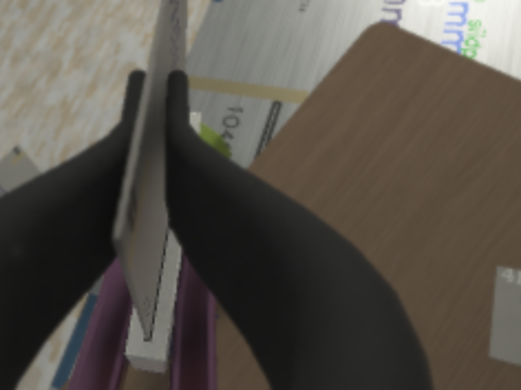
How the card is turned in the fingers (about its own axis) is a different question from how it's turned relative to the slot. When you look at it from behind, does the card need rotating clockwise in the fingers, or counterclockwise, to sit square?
counterclockwise

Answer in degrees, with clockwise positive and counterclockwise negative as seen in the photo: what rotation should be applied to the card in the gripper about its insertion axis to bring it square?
-8°
